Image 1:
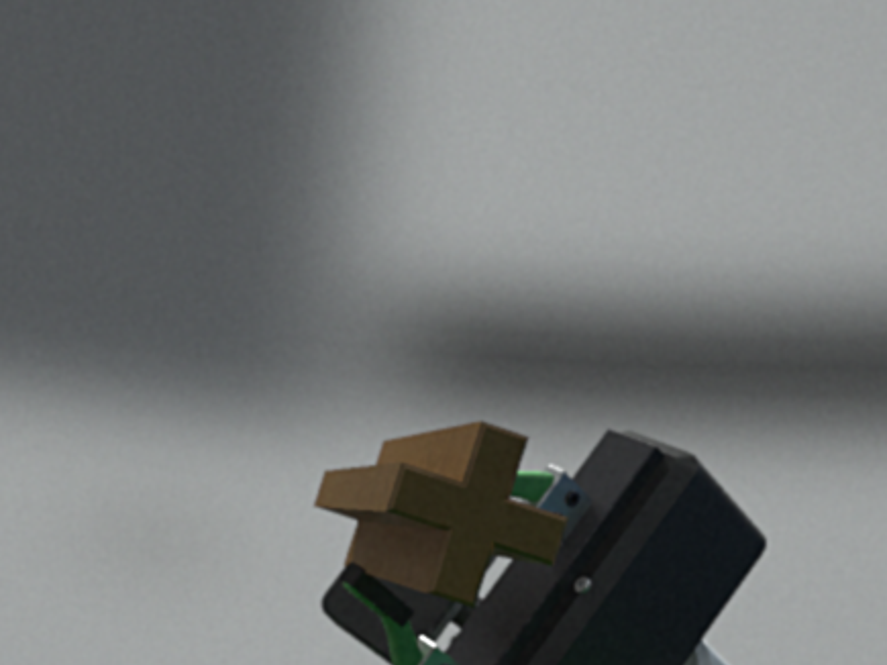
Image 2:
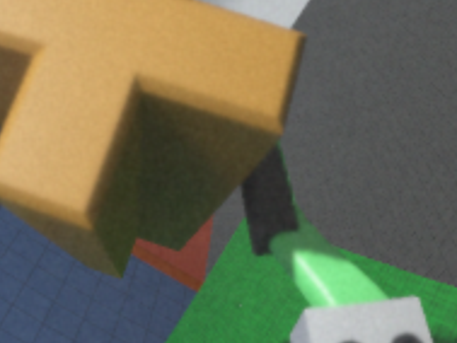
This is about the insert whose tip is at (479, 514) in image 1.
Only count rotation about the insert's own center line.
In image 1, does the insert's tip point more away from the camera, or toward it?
toward

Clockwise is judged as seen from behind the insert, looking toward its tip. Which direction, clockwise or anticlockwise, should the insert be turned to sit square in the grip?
anticlockwise

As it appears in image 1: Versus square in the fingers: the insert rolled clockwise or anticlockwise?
anticlockwise

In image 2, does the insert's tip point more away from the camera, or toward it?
away
